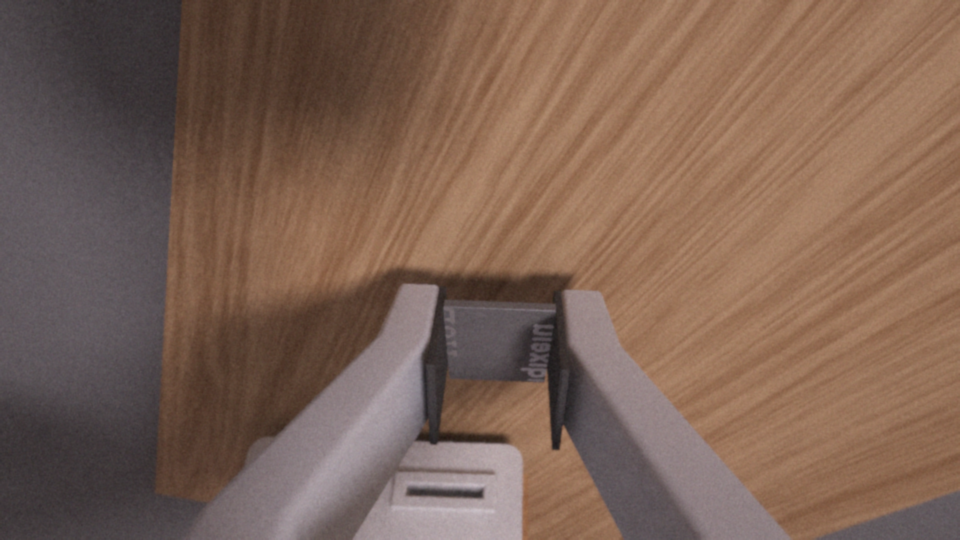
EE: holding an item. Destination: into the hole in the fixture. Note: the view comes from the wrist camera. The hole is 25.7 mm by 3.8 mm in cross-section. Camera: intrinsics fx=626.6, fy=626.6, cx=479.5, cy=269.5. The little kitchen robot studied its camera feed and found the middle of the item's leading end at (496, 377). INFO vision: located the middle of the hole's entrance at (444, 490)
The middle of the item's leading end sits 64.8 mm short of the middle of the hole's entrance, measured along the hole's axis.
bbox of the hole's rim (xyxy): [405, 483, 483, 497]
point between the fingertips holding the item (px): (498, 326)
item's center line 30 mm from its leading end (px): (499, 310)
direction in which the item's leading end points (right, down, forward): [0.00, 0.62, 0.79]
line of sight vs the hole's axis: 20.8 degrees
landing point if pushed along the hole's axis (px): (499, 475)
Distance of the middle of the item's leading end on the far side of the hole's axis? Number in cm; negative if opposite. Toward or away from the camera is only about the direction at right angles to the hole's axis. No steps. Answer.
0.25
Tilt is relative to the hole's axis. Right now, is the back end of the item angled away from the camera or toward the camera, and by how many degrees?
Toward the camera, 1.5 degrees
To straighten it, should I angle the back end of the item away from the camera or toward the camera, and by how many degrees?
Away from the camera, 1.5 degrees
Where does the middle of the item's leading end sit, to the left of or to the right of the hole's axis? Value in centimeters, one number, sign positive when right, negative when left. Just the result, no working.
1.89
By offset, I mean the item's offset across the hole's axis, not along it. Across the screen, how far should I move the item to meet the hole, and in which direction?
18.9 mm to the left
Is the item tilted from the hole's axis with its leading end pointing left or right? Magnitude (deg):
left, 1.6 degrees
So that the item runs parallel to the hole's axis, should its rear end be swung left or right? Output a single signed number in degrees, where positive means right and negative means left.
-1.6
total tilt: 2.2 degrees
